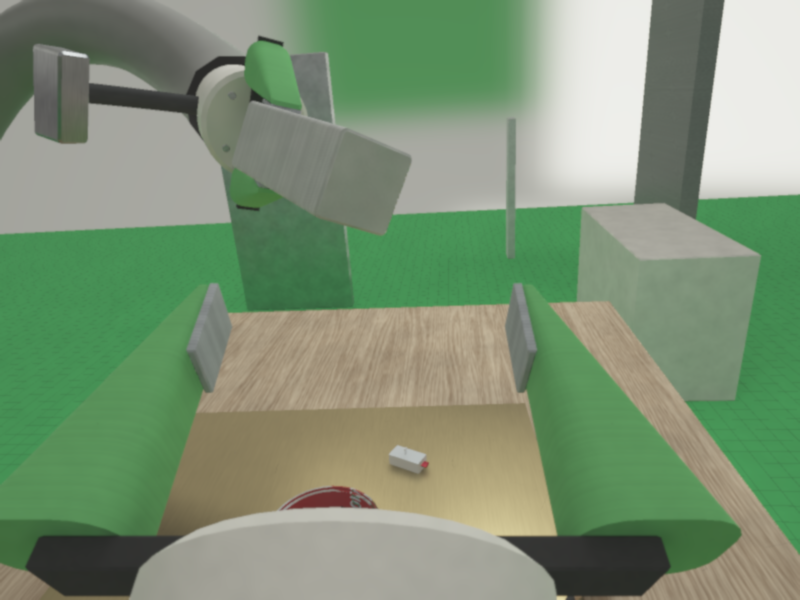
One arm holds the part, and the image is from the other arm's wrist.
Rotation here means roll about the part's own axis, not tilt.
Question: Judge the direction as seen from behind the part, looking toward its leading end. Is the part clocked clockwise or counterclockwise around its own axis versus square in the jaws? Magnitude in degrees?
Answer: counterclockwise, 11 deg
